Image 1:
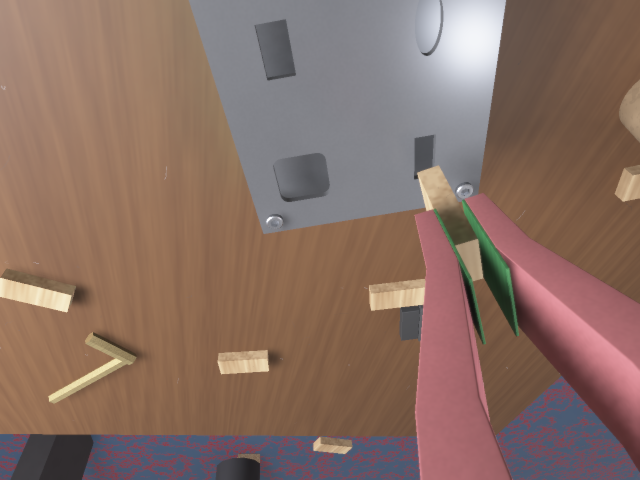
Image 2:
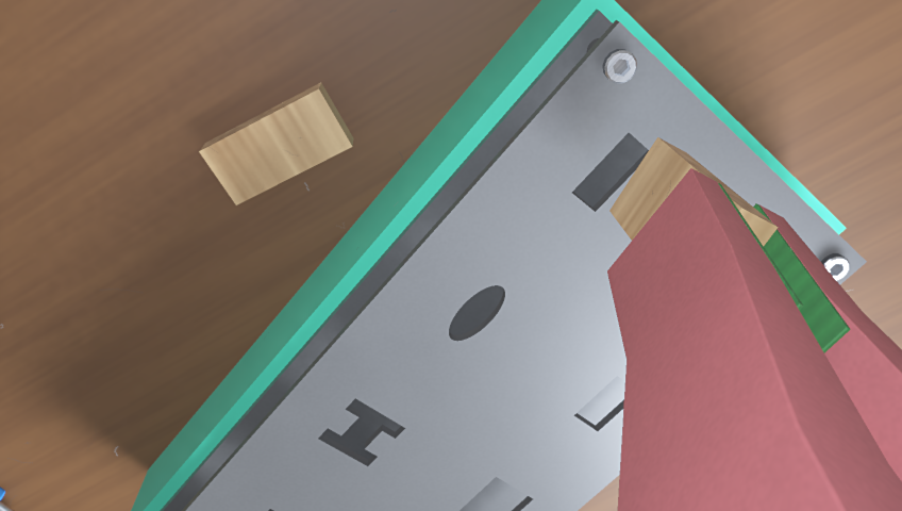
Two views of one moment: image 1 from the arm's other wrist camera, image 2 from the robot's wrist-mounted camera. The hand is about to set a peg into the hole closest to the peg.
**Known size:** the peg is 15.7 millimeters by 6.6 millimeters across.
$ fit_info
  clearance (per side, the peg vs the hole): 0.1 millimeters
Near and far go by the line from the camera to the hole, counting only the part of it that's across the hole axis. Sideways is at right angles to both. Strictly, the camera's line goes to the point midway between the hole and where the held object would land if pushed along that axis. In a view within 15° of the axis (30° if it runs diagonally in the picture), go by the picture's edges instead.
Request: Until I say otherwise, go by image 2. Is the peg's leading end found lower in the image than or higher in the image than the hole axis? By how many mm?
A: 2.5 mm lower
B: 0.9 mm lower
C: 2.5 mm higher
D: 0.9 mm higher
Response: C
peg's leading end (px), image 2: (647, 182)
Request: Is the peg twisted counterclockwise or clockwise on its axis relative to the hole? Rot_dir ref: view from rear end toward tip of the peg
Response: counterclockwise
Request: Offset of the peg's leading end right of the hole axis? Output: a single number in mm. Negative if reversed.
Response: 3.1
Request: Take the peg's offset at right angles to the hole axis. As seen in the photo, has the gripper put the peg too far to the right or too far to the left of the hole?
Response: It has put it too far to the right.
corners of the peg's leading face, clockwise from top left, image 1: (417, 172), (438, 165), (446, 203), (426, 209)
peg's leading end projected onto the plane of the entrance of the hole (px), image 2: (628, 160)
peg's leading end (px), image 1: (432, 188)
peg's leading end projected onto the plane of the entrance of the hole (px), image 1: (422, 168)
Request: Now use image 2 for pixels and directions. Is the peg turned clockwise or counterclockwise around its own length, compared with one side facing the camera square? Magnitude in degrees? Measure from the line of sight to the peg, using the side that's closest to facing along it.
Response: 16° counterclockwise
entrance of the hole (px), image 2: (611, 173)
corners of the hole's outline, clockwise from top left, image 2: (628, 132), (652, 153), (595, 212), (571, 192)
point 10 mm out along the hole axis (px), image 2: (626, 191)
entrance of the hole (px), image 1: (424, 157)
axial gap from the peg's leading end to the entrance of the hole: 11.9 mm
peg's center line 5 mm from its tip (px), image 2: (657, 192)
